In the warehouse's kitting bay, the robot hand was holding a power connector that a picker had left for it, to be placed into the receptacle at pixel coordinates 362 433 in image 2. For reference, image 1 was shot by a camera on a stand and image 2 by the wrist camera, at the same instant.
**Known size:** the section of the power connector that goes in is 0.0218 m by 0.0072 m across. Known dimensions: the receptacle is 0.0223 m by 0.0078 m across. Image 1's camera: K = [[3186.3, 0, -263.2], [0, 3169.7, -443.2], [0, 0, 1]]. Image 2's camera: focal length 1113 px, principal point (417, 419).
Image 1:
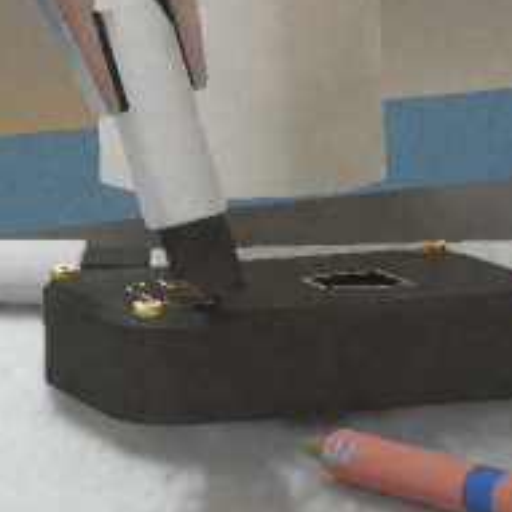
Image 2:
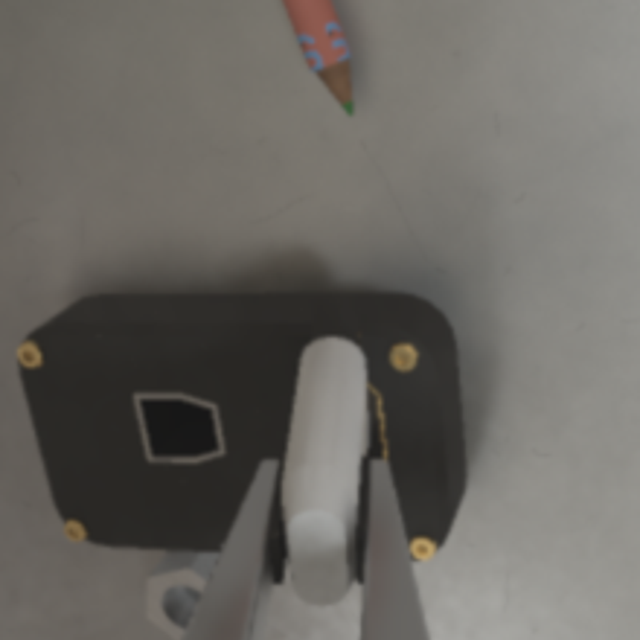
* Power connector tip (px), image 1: (210, 296)
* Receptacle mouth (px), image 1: (164, 294)
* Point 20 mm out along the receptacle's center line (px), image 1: (161, 180)
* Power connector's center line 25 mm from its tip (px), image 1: (167, 154)
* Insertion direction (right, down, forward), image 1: [0.02, 1.00, -0.05]
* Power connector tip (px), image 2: (340, 353)
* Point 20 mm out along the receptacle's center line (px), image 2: (330, 485)
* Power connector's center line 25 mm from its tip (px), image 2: (331, 441)
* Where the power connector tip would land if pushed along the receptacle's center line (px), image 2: (344, 348)
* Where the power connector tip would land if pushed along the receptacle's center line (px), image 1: (211, 310)
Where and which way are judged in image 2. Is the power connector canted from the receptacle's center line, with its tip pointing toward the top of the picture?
Yes
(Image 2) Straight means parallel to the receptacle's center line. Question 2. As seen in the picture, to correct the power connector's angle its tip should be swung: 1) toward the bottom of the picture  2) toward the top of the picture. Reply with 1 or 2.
1
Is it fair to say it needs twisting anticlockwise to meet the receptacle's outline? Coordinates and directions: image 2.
Yes
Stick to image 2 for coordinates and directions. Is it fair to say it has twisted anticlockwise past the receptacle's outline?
No
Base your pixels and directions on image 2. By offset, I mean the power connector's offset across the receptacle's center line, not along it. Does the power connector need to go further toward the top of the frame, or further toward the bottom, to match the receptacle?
Further toward the bottom
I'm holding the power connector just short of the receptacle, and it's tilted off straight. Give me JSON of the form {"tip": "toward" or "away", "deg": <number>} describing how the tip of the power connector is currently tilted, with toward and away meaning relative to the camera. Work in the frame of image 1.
{"tip": "toward", "deg": 7}
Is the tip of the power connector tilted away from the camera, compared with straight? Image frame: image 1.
No
